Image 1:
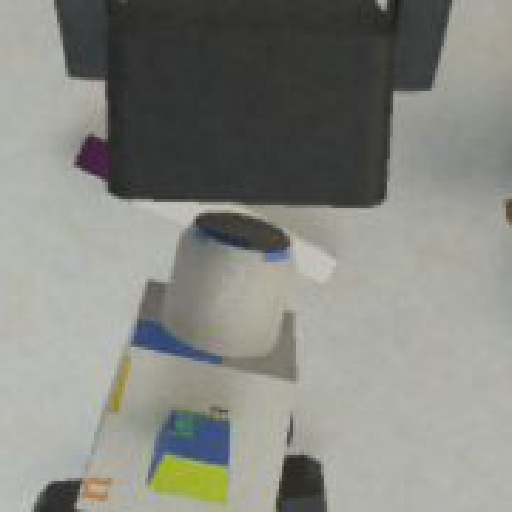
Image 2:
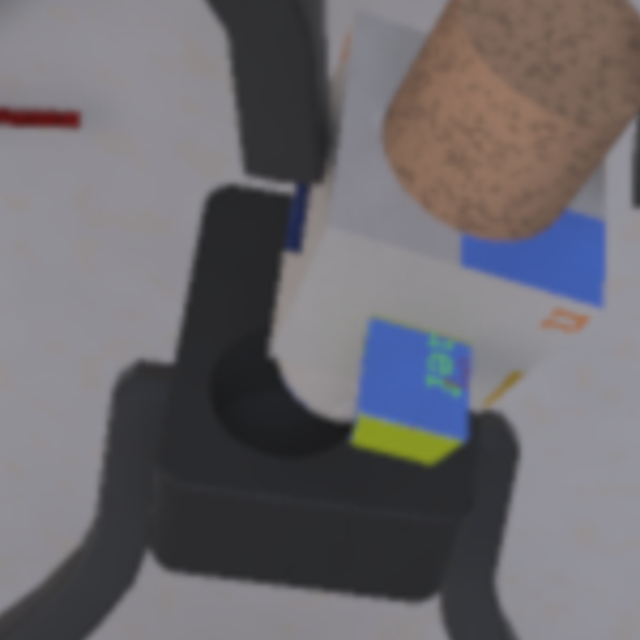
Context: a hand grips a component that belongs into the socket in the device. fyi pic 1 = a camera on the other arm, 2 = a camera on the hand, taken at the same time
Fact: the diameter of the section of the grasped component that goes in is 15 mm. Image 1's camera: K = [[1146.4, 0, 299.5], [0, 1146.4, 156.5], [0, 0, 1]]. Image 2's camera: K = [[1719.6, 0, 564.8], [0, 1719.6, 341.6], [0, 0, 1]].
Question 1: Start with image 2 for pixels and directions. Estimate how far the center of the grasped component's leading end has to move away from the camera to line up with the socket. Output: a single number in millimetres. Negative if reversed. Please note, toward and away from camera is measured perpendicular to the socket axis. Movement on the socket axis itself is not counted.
1
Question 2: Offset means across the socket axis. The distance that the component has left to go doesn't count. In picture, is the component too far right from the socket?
Yes
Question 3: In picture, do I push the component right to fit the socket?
No
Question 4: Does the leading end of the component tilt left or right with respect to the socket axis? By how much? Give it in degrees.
12° left
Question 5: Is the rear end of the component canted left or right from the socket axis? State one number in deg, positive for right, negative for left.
12
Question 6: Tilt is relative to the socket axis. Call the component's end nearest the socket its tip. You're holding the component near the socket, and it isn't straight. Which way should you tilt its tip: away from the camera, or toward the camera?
away
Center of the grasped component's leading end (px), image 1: [243, 231]
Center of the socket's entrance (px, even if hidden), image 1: [282, 174]
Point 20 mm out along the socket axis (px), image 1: [276, 324]
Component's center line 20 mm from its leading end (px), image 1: [206, 373]
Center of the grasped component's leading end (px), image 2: [339, 366]
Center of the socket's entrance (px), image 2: [287, 390]
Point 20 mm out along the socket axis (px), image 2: [308, 278]
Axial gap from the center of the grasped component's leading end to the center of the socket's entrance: 7 mm
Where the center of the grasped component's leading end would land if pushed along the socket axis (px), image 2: [330, 404]
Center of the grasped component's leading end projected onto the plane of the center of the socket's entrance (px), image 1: [245, 174]
